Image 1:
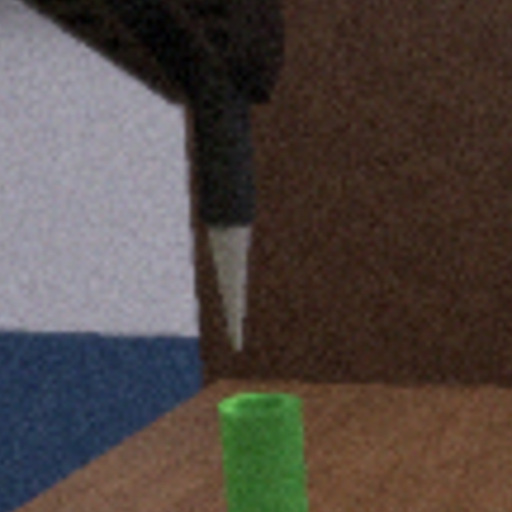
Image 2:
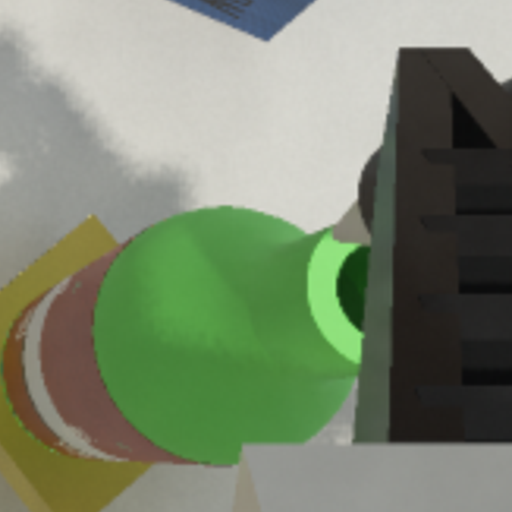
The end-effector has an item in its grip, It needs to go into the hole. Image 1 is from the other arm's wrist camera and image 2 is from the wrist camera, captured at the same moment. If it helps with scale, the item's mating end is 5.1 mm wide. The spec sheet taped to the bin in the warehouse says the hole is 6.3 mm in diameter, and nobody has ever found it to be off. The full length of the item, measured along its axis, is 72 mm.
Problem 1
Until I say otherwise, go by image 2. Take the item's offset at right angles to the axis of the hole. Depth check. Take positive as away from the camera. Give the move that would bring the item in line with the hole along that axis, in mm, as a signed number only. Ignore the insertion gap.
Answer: +3.3
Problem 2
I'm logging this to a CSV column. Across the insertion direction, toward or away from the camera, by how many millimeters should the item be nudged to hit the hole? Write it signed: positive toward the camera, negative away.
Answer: -3.3
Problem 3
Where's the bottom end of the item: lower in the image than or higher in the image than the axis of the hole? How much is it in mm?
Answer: 4.1 mm higher
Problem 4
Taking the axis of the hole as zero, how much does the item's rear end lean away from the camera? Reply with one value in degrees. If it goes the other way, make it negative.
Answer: 0
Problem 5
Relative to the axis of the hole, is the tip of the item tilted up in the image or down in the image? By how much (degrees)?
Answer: 0°
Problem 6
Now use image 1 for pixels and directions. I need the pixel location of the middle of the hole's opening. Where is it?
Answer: (259, 403)
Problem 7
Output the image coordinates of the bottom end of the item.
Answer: (236, 348)
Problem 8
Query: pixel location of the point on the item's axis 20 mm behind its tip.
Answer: (226, 188)
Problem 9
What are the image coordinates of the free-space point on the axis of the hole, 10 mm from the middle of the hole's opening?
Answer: (254, 323)
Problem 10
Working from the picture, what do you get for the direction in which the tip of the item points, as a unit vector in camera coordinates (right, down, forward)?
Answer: [0.05, 0.99, 0.11]
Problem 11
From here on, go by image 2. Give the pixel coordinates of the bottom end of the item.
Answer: (338, 234)
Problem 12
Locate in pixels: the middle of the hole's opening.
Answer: (384, 291)
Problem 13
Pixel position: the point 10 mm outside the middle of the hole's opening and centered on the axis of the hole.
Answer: (435, 277)
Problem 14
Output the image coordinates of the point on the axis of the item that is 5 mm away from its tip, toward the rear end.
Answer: (362, 224)
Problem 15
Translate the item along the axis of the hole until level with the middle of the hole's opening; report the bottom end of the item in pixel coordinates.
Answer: (313, 244)
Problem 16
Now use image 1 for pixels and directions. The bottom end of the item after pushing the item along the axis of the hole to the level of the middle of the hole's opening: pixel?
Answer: (240, 394)
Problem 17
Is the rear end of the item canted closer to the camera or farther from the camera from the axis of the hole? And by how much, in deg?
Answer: 0°
